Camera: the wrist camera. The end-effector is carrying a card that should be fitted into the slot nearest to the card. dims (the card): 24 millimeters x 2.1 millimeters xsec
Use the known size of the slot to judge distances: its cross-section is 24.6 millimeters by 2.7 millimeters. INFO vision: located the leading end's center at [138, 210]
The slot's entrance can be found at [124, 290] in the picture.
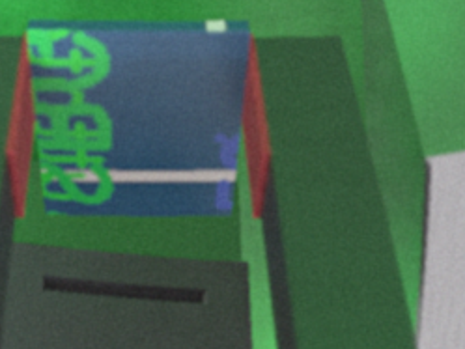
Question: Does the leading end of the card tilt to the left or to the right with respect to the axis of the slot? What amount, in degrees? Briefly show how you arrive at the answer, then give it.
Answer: Leading end at [138, 210]
30 mm back along its center line: [138, 39]
If it were straight, that would be at [164, 44]
The difference has a component of 25.9 px to the left
At about 9.21 px/mm, that's 25.9 / 9.21 = 2.8 mm
Its tail end leans asin(2.8 / 30) = 5° that way, so its leading end points to the right
Final answer: 5° right

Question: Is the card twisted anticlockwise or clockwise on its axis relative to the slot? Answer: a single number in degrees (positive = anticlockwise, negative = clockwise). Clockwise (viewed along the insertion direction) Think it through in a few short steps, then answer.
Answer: Across its leading end, its midline runs from [46, 209] to [230, 210]
Matched to the slot, that would run from [46, 206] to [230, 212]
So it's rolled about 2° anticlockwise
Final answer: 2

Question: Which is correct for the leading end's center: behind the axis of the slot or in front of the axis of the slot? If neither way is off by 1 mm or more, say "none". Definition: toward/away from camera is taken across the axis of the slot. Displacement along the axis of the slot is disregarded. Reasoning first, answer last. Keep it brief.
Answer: Leading end at [138, 210], slot at [124, 290]
Gap along the axis ≈ 22.4 mm
Pushed straight in, it lands at [124, 298]
Its miss has a component of 8.1 px toward the viewer
Scale that way ≈ 5.49 px/mm
Offset = 8.1 / 5.49 = 1.5 mm
Final answer: in front

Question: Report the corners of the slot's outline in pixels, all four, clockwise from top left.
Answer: [43, 274], [206, 289], [206, 303], [41, 289]

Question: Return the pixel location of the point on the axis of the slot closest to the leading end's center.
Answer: [138, 202]

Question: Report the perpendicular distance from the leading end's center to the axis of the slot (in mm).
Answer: 1.5

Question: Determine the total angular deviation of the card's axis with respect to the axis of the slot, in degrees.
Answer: 5
